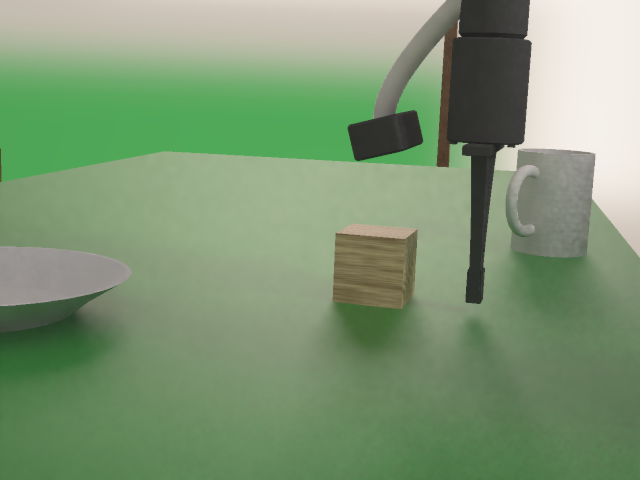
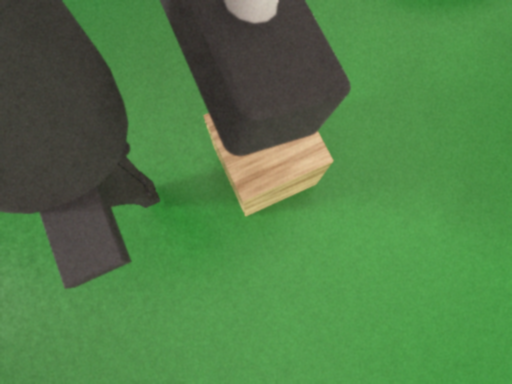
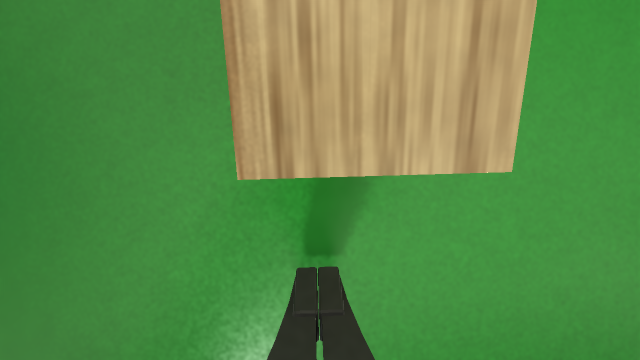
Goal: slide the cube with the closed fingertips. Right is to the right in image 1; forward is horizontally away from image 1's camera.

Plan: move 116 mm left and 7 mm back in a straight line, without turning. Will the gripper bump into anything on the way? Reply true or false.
true
